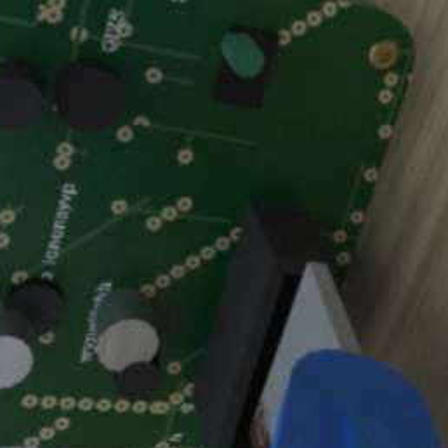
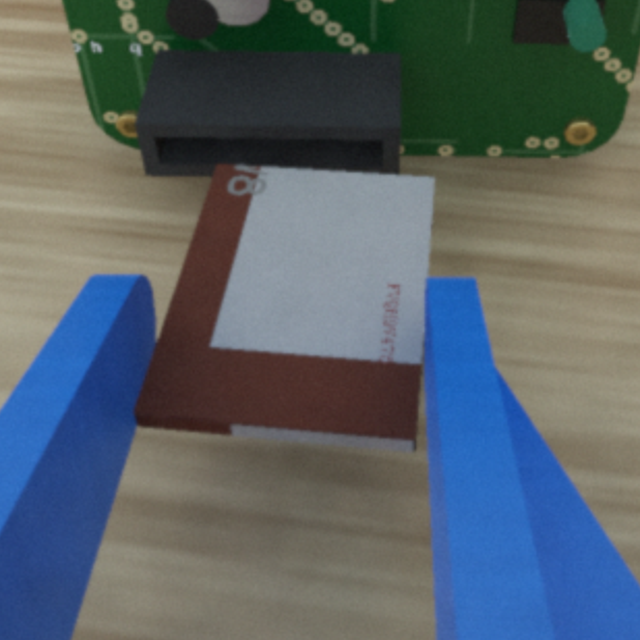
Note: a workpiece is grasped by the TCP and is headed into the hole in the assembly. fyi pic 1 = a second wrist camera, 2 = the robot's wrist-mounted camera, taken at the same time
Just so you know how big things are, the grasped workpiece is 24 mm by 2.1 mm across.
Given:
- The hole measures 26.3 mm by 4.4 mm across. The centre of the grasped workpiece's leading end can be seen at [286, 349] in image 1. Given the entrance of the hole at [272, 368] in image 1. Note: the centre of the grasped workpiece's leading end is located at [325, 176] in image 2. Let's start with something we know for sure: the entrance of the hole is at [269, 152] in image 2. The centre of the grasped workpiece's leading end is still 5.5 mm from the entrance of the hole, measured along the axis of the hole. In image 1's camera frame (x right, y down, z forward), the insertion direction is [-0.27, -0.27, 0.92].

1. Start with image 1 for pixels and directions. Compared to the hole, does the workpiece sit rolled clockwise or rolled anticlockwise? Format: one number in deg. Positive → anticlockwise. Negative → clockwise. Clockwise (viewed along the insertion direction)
1

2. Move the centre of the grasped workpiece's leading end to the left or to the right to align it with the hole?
left

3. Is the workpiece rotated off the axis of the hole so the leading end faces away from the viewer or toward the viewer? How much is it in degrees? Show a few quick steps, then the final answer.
If it were straight, the workpiece would be seen about 41° from end-on
It's seen about 44° from end-on
Its rear end leans 44 - 41 = 3° away from the viewer, so its leading end points toward the viewer
Final answer: 3 degrees toward

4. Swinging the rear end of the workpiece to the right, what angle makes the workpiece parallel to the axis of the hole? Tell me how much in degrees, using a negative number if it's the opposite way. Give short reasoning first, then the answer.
Leading end at [286, 349]
10 mm back along its center line: [305, 418]
If it were straight, that would be at [311, 412]
The difference has a component of 7.5 px to the left
At about 9.87 px/mm, that's 7.5 / 9.87 = 0.8 mm
Its rear end leans asin(0.8 / 10) = 5° that way, so its leading end points to the right
Final answer: 5

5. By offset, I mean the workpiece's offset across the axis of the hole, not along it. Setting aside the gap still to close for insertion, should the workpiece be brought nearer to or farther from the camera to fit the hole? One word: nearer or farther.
farther

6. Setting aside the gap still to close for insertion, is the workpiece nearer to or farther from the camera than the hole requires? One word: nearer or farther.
nearer

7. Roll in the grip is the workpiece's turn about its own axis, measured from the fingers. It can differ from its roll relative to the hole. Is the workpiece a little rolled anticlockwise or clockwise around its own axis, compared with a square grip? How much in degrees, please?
0 degrees

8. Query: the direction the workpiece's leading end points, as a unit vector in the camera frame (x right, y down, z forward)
[-0.21, -0.34, 0.92]

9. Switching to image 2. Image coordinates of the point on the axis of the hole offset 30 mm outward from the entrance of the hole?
[238, 376]

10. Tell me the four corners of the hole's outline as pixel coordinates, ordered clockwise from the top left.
[153, 136], [383, 140], [383, 168], [159, 164]

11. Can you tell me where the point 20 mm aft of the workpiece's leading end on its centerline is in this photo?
[295, 320]

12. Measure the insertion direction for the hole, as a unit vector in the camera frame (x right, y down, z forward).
[0.03, -0.67, 0.75]

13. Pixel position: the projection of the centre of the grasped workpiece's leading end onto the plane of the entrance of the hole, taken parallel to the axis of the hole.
[327, 142]

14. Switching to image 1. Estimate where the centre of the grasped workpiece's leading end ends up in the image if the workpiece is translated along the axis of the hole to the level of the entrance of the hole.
[274, 319]

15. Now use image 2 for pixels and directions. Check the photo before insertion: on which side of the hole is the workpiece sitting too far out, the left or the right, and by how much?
The right, 6.5 mm

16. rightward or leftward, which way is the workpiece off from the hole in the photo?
rightward
